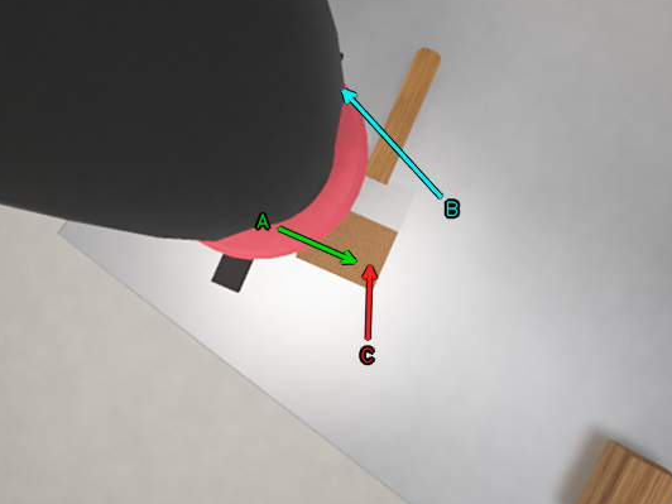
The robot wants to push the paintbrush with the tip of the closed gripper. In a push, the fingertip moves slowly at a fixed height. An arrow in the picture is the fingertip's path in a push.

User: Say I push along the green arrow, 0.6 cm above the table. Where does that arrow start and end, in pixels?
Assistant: From [279, 228] to [353, 261]

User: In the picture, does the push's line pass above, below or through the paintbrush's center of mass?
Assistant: Below it

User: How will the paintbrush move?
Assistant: It slides, and turns counterclockwise by about 25° (seen from above).
